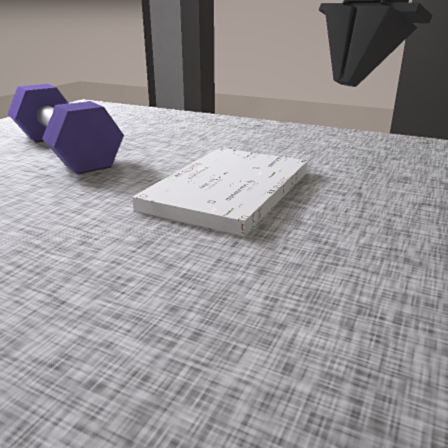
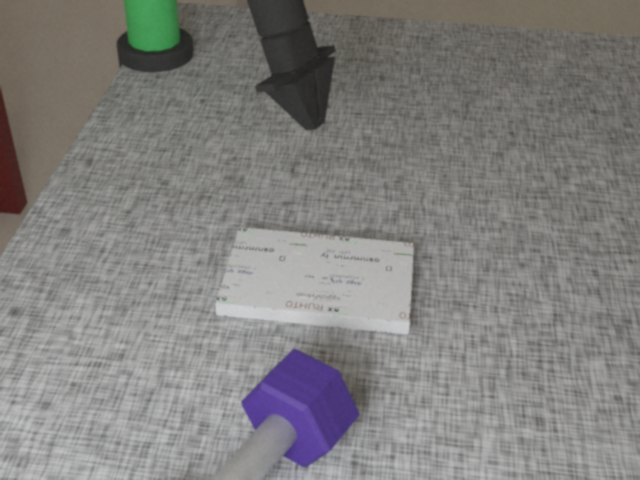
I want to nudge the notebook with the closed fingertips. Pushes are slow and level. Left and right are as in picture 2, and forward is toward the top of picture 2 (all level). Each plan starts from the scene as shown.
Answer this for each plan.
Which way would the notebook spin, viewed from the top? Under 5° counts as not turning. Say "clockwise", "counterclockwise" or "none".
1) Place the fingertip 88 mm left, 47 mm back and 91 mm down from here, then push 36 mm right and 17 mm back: none
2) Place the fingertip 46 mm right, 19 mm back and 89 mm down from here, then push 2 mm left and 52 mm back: clockwise
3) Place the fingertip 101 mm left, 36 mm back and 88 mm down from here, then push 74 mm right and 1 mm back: clockwise
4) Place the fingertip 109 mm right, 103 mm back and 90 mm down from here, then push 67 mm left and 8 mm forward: none
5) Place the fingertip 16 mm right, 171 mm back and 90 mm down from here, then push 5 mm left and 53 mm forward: none
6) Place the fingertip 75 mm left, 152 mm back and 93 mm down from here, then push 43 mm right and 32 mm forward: clockwise
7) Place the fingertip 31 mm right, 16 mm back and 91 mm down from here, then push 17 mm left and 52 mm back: none
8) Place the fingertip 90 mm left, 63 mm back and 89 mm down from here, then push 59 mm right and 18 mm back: none
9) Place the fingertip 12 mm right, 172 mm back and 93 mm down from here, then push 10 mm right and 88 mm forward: counterclockwise
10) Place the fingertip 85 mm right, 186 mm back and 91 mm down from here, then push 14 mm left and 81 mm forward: counterclockwise
